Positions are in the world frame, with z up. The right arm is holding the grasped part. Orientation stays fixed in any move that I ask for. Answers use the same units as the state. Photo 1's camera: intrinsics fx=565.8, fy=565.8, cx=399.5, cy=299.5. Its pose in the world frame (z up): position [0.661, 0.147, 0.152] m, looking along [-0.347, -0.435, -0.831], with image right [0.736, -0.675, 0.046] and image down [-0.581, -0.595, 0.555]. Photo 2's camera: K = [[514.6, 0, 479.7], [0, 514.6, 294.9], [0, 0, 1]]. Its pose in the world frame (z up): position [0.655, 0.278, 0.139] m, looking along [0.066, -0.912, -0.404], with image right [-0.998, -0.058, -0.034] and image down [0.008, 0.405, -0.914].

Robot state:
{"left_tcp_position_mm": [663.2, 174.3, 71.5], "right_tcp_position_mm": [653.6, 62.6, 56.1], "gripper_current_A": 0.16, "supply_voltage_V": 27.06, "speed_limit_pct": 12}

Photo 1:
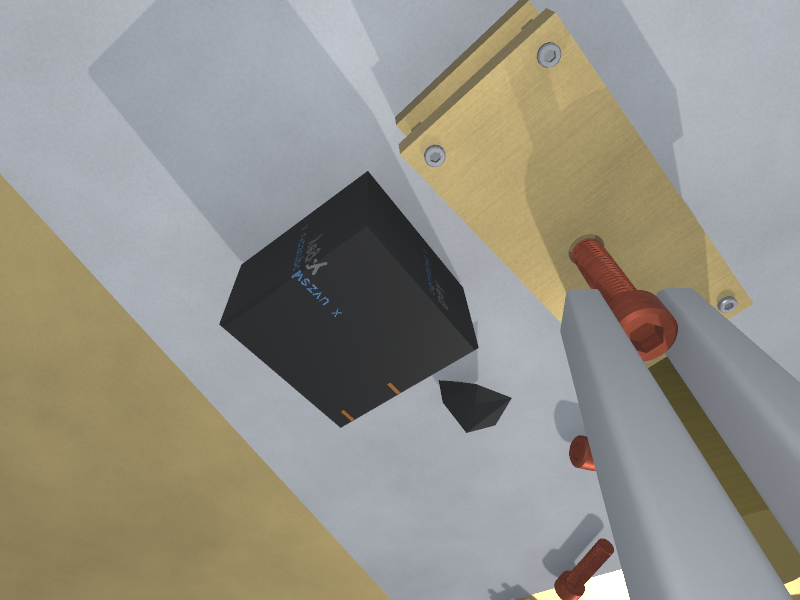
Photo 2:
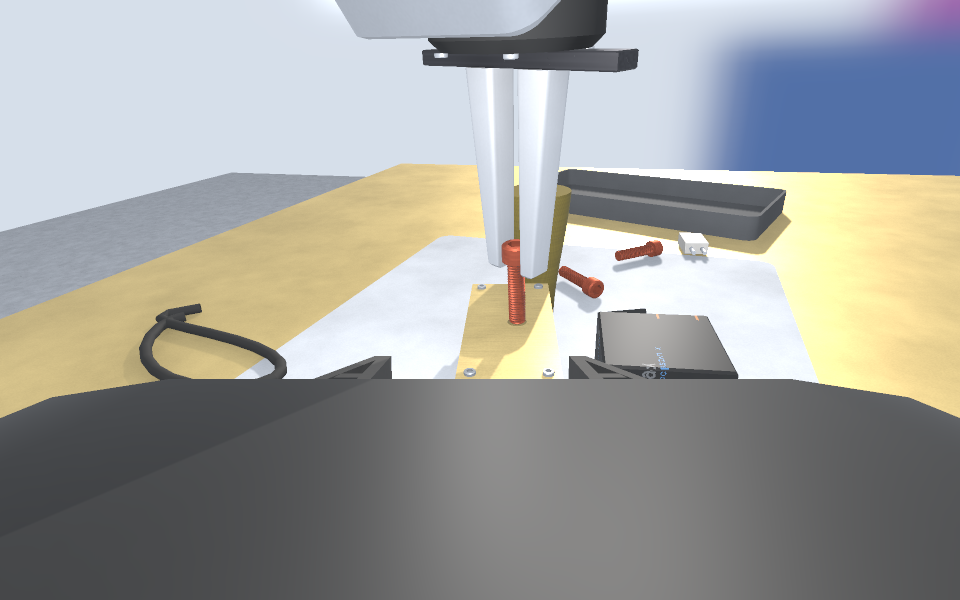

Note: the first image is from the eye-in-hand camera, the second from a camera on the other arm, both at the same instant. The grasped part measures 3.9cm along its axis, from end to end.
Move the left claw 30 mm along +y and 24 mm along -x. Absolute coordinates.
[639.2, 204.3, 71.5]
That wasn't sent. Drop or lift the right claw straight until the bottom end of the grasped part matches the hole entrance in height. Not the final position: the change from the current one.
[0.0, 0.0, -0.7]
